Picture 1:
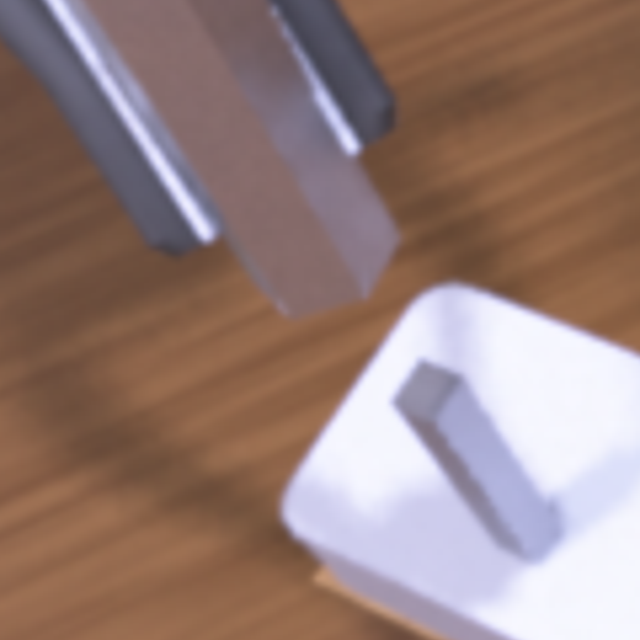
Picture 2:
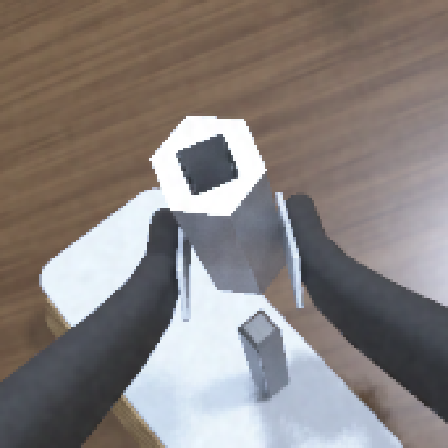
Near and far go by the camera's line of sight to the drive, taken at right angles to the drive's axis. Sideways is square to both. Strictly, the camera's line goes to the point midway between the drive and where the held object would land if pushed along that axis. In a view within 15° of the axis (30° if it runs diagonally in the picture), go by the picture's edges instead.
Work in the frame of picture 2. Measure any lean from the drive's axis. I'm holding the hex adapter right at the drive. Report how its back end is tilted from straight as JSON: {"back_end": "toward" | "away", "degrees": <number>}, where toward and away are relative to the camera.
{"back_end": "toward", "degrees": 7.4}
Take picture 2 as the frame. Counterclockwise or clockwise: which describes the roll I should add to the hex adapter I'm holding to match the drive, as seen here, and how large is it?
Counterclockwise, 18.5°.
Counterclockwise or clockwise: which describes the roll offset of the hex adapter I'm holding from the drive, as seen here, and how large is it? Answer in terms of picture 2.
Clockwise, 18.5°.
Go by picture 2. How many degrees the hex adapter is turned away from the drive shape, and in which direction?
18.5° clockwise
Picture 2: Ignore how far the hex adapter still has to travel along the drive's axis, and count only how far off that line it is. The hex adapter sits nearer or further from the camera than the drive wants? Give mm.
Further, 3.2 mm.
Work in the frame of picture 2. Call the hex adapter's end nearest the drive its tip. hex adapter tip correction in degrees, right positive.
-3.0
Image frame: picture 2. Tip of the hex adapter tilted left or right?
Right
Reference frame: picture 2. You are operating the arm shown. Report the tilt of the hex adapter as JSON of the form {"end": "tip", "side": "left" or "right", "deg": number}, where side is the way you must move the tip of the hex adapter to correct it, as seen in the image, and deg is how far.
{"end": "tip", "side": "left", "deg": 3.0}
